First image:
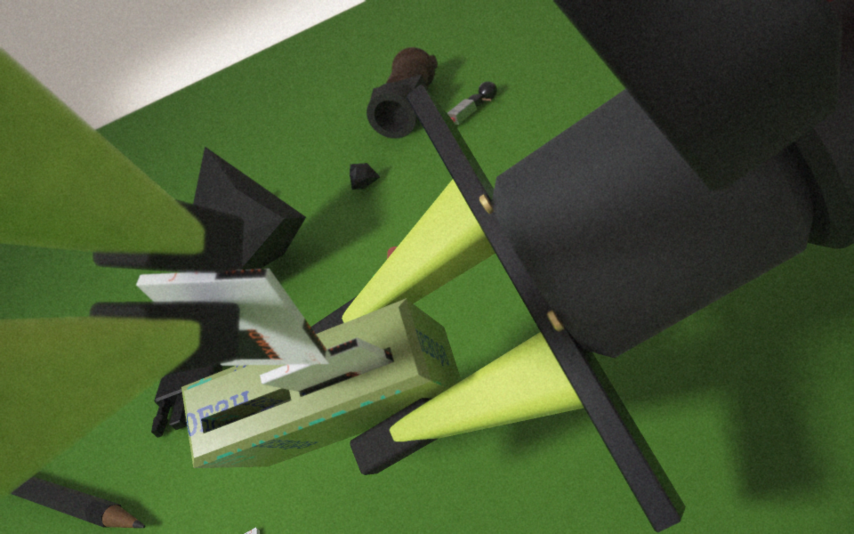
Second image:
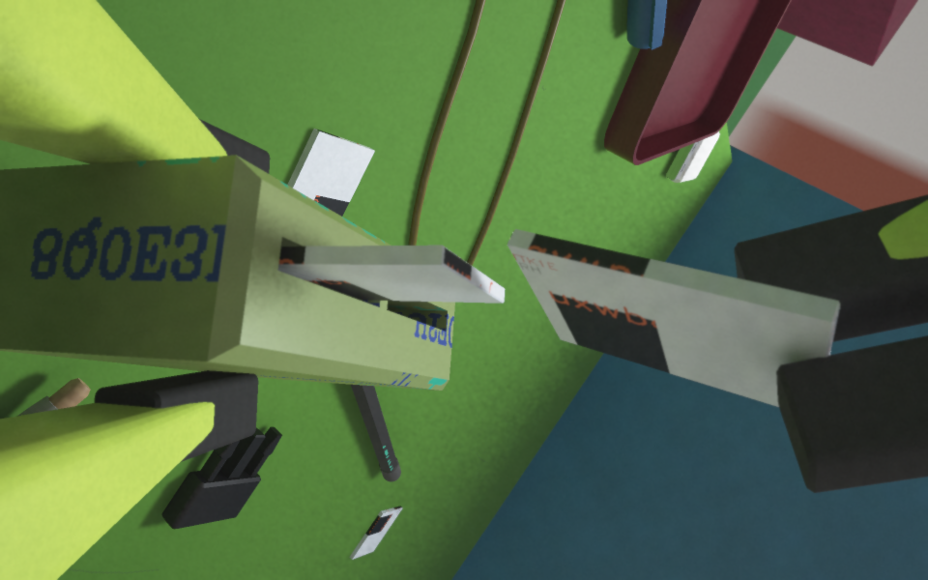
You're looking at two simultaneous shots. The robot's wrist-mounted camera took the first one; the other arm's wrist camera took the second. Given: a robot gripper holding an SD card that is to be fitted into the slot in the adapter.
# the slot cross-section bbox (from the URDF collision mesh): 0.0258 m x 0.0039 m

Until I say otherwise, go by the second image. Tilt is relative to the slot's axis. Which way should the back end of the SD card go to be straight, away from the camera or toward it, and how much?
Away from the camera, 12 degrees.
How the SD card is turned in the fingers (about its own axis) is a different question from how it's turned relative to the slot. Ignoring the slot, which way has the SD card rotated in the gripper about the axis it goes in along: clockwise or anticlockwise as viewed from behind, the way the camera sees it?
anticlockwise
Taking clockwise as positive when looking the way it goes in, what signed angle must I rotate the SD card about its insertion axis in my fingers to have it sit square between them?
4°
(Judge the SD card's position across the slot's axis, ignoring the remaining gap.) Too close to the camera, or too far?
Too close.
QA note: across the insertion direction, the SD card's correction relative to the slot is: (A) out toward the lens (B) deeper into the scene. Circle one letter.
B
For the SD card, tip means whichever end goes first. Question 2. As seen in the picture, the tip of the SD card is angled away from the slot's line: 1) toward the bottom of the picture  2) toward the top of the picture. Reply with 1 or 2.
2
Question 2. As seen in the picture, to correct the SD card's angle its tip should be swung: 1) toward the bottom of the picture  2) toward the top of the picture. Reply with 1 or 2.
1
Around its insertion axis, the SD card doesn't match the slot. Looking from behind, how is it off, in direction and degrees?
Clockwise by 18°
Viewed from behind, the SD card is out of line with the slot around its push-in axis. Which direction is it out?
Clockwise
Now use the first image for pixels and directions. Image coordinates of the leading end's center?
(275, 360)
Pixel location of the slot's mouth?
(245, 409)
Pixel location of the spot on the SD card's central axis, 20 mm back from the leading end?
(233, 312)
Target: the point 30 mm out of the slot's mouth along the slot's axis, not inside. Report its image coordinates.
(165, 399)
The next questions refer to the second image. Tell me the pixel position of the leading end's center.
(538, 290)
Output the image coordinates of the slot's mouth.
(420, 310)
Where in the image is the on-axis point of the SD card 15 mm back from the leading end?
(657, 322)
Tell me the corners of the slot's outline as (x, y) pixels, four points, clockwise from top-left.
(389, 284), (447, 310), (446, 331), (386, 310)
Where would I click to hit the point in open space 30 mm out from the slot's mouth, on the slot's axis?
(599, 315)
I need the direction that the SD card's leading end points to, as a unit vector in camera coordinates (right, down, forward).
[-0.83, -0.24, 0.51]
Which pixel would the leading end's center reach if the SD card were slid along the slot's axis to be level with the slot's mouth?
(352, 287)
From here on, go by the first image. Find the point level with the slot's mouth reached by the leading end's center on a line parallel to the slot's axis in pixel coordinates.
(329, 375)
